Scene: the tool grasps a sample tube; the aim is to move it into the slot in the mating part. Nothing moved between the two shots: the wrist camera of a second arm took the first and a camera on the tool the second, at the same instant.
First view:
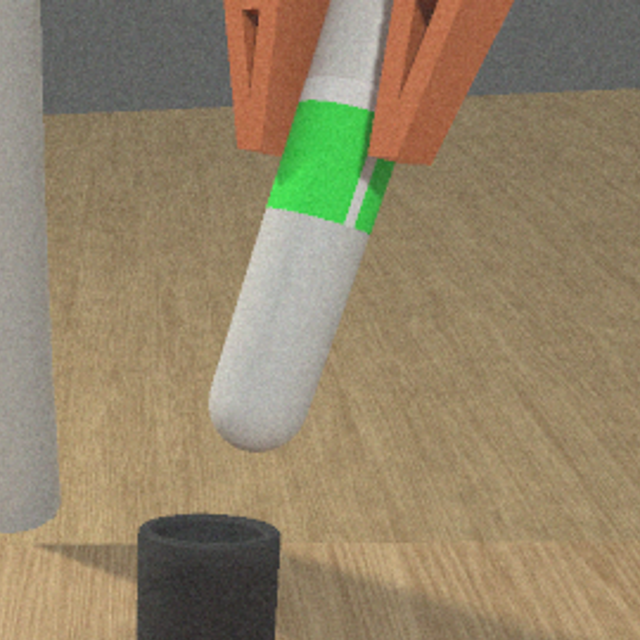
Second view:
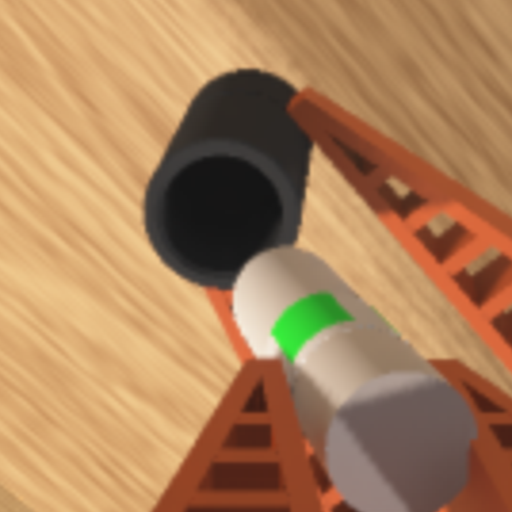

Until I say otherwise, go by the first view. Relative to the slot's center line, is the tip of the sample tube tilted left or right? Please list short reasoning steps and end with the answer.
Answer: Tip at (243, 449)
30 mm back along its center line: (329, 186)
If it were straight, that would be at (256, 179)
The difference has a component of 73.1 px right
At about 9.33 px/mm, that's 73.1 / 9.33 = 7.8 mm
Its back end leans asin(7.8 / 30) = 15° that way, so its tip points left
Answer: left
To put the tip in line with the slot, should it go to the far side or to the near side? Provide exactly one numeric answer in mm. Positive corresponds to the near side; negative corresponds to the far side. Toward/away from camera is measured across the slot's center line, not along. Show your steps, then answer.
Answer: The first view: tip at (243, 449), slot at (209, 528)
The second view: tip at (278, 289), slot at (221, 215)
Let g be the gap along the axis, d the offset away from the first view's camera, and s the offset to the right in the first view
s ≈ 3.8 mm
In the first view it looks 9.6 mm out along the axis: 0.97 g + 0.23 d = 9.6
In the second view it looks 8.5 mm across the axis (right is positive): -0.76 d + 0.65 s = 8.5
Solving: g = 11.8 mm, d = -7.9 mm
Answer: -7.9
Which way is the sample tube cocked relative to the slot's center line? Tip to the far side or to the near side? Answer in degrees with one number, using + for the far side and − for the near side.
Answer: 1
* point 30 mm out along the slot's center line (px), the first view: (218, 290)
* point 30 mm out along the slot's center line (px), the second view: (191, 305)
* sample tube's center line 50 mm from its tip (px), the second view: (394, 436)
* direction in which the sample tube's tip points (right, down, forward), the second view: [-0.10, -0.14, 0.98]
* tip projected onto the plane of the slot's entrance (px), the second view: (284, 255)
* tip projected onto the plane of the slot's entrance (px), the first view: (238, 544)
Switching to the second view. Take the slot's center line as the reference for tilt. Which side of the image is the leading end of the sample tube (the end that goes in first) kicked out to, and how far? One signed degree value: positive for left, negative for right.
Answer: 12°
